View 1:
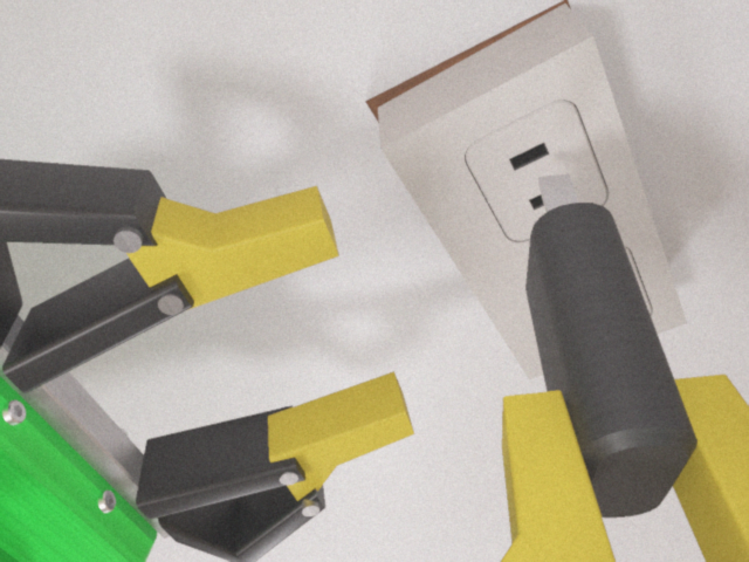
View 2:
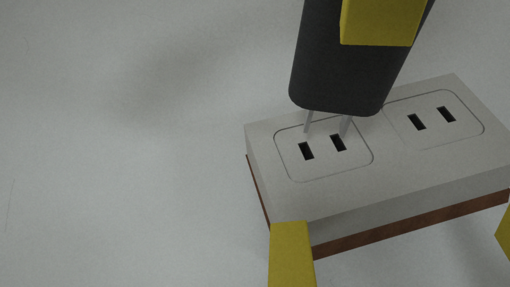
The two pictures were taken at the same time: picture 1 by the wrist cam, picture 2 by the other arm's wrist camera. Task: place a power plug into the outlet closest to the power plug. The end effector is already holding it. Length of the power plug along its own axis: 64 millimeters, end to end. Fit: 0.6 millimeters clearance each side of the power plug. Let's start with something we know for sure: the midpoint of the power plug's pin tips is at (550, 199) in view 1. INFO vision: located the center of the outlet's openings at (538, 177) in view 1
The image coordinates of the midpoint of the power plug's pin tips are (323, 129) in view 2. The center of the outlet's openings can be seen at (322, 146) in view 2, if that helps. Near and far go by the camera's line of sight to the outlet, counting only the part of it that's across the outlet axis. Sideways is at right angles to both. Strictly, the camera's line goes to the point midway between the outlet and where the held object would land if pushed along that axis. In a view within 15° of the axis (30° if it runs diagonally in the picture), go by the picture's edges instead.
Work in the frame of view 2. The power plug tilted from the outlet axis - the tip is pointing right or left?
left

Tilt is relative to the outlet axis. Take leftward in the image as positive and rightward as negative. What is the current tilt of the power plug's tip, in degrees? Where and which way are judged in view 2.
7°
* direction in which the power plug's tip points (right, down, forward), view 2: [-0.06, 0.58, 0.81]

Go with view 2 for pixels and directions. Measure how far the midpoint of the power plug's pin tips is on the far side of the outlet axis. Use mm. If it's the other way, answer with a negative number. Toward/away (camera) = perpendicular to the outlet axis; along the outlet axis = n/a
+0.3
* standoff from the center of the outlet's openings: 9.5 mm
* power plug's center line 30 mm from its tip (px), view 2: (344, 66)
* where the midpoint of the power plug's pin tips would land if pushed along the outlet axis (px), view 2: (321, 145)

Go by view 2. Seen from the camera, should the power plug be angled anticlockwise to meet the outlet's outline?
Yes
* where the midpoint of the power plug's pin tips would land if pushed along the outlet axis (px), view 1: (540, 176)
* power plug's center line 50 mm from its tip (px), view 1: (607, 403)
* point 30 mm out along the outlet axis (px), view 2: (329, 86)
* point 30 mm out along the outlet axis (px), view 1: (574, 260)
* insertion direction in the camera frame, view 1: [-0.03, -0.66, 0.75]

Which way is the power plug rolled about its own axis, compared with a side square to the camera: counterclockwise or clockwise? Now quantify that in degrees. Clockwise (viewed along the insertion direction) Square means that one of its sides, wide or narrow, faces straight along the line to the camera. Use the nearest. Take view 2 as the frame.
counterclockwise, 13°

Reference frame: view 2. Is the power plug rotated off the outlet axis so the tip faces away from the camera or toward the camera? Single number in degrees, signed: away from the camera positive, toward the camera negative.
+2

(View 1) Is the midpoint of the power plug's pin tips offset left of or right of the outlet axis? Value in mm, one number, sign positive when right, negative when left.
+0.4

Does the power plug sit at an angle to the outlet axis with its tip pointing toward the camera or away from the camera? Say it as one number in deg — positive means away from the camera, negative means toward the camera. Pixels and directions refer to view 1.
-5

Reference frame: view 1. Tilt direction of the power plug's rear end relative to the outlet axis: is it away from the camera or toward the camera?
away
